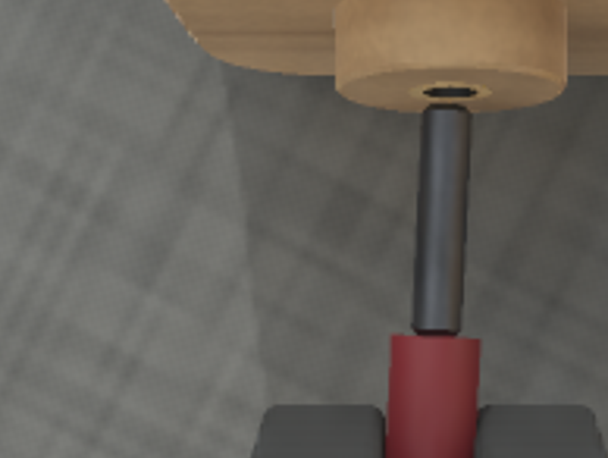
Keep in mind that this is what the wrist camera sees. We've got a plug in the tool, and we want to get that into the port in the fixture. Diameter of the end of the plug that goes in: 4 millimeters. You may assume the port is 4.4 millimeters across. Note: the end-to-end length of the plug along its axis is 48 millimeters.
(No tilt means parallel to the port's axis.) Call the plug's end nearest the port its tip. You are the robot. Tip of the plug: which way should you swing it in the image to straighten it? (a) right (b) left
b
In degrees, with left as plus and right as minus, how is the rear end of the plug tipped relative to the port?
+3°
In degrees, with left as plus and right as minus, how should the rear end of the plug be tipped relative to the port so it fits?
-3°
